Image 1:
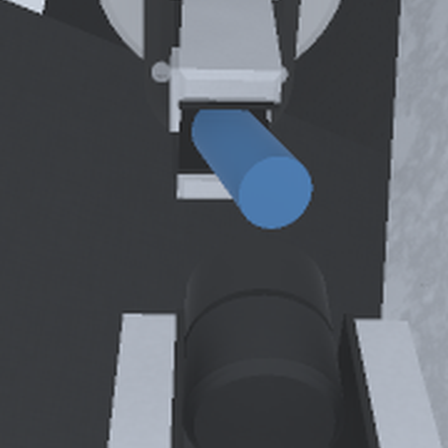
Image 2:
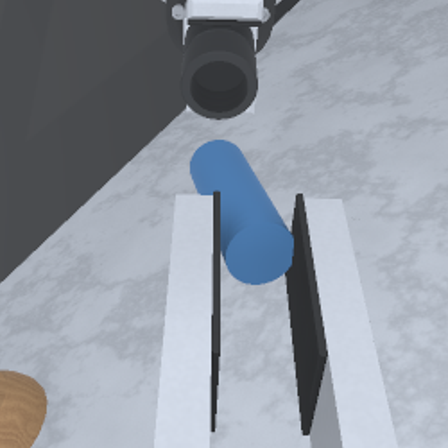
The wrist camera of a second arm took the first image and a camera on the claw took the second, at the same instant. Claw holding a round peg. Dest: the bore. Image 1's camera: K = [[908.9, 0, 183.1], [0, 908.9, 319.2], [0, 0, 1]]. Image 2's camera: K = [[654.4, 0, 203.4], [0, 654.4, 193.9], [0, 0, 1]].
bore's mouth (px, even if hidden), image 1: [255, 293]
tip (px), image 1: [275, 193]
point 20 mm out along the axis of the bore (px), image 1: [249, 210]
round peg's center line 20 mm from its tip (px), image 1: [242, 153]
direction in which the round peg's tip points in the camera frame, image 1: [0.19, 0.46, -0.87]
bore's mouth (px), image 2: [219, 87]
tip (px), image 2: [217, 165]
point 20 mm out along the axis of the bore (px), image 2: [218, 135]
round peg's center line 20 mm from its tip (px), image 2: [239, 211]
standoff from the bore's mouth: 25 mm
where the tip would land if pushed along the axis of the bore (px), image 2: [217, 102]
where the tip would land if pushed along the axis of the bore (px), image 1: [286, 293]

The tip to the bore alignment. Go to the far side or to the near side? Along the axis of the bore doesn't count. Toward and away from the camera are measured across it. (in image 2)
near side

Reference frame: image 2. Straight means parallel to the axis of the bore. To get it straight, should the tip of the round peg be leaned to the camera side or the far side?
Lean it 12.1° to the camera side.

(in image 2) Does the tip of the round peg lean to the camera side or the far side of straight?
It leans to the far side, by 12.1°.

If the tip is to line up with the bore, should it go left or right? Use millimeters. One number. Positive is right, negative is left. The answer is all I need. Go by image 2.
0

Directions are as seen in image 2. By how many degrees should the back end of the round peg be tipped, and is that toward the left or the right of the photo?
11.7°, toward the left.

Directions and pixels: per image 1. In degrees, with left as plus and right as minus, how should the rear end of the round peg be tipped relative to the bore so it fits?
-13.8°

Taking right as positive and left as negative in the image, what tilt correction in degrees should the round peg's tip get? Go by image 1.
-13.8°
